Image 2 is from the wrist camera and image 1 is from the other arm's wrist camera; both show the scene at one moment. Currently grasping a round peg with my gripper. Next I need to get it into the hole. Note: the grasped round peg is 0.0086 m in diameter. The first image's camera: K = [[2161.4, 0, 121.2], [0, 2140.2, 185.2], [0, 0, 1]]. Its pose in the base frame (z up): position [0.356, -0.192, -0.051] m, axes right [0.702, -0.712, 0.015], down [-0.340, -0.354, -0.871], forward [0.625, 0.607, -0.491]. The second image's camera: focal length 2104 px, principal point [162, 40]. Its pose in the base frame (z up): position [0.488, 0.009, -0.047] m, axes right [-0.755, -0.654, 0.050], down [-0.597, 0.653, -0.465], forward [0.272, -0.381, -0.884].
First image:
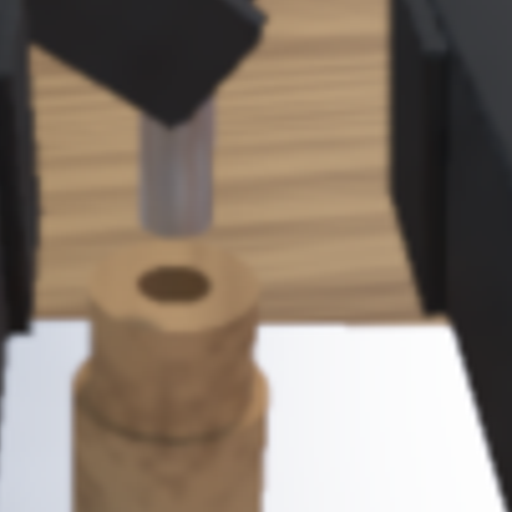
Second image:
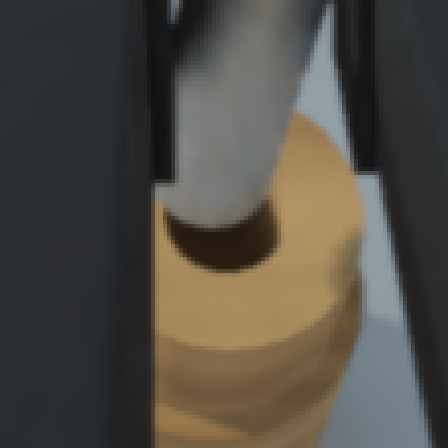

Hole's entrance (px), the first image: [174, 284]
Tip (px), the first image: [176, 219]
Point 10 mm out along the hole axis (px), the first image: [176, 213]
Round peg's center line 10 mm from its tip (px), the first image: [177, 147]
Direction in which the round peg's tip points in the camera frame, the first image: [0.00, 0.86, 0.52]
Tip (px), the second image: [210, 169]
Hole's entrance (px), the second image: [224, 215]
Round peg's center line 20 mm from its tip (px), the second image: [242, 39]
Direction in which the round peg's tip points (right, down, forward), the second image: [-0.08, 0.45, 0.89]
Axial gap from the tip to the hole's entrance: 8.2 mm
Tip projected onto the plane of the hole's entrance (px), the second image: [202, 215]
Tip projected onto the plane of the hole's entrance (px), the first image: [174, 277]
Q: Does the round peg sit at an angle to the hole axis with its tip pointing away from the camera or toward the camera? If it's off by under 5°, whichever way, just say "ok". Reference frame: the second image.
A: ok
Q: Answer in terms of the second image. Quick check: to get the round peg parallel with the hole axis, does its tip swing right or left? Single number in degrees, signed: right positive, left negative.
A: 1.9
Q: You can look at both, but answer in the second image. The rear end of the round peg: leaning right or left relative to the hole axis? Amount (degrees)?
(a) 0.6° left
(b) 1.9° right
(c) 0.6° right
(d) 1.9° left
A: b
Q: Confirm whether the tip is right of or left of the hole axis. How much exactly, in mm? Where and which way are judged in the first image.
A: 0.0 mm
